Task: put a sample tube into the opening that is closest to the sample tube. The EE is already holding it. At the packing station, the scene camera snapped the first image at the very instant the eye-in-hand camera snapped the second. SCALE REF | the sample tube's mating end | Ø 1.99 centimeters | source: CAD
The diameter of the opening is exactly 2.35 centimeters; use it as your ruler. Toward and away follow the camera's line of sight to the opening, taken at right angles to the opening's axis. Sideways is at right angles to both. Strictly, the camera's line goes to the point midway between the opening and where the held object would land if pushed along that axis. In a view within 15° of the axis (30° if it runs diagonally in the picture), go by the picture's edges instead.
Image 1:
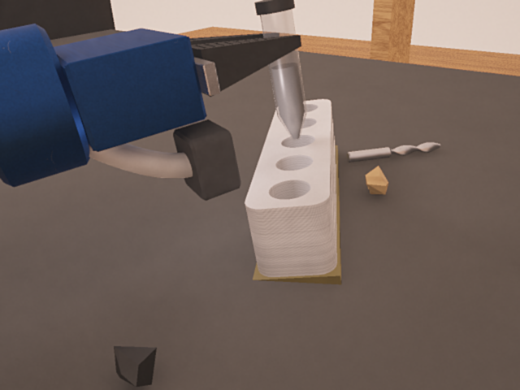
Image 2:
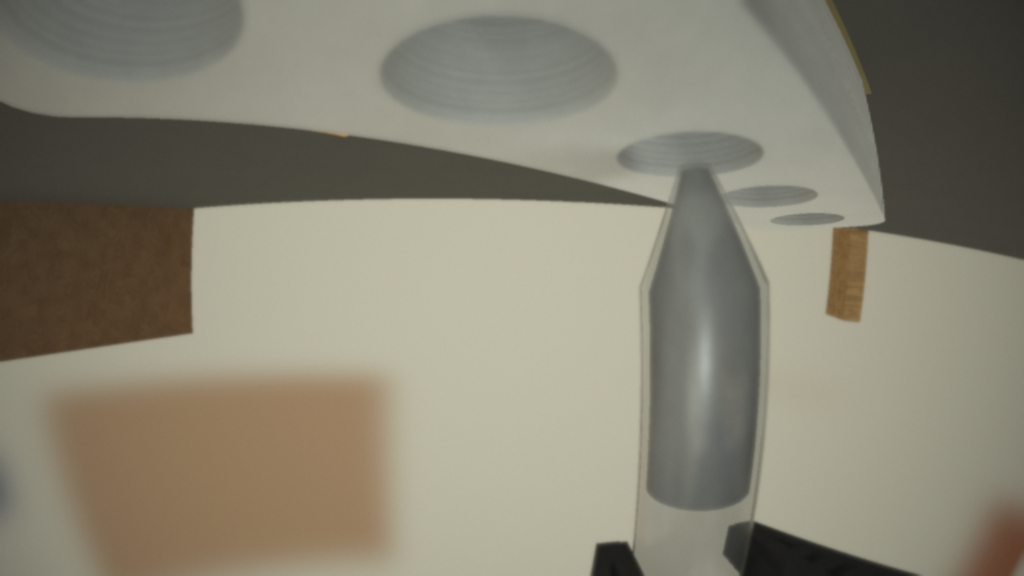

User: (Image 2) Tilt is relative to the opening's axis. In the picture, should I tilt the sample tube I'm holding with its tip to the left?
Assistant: No

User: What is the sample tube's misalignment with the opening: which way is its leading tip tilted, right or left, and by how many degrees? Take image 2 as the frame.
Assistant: Left, 2 degrees

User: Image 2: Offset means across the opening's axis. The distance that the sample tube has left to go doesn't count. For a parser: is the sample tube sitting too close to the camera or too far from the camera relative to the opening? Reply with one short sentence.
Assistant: It is too close to the camera.

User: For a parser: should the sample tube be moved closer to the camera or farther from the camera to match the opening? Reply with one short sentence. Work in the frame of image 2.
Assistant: It should be moved farther from the camera.

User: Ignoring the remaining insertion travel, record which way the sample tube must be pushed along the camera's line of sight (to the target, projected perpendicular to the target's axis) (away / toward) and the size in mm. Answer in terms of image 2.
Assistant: Away, 1.1 mm
